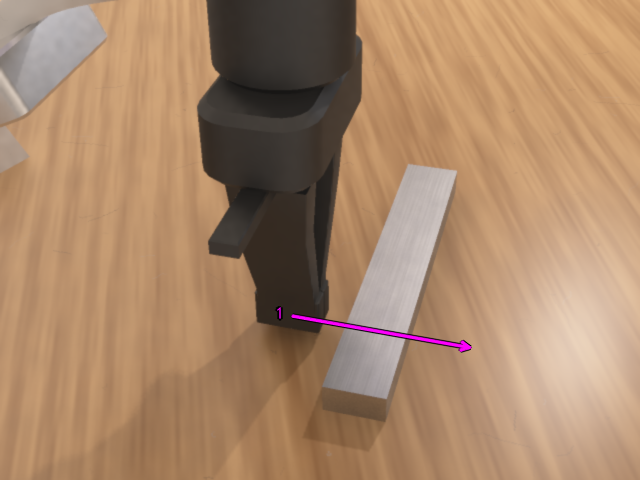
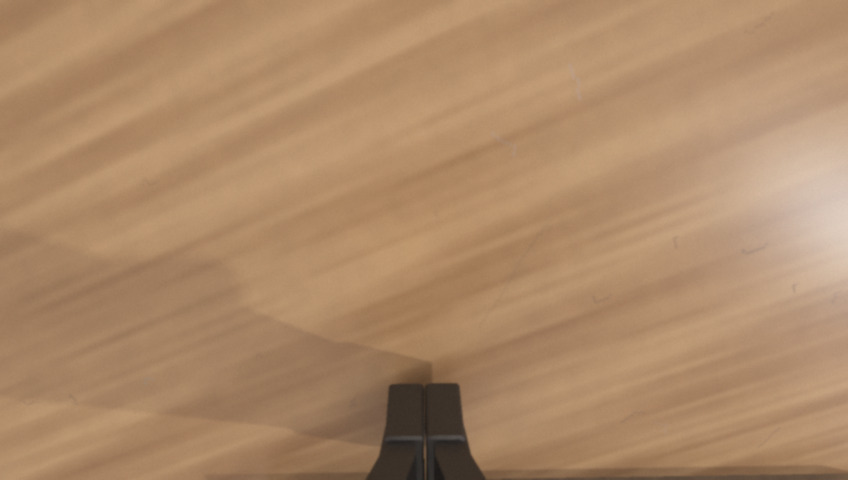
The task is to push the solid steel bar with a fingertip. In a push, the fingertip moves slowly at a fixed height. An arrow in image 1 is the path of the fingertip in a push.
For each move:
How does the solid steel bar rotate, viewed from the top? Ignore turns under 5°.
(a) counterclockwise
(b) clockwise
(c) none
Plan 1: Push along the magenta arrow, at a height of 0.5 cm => a
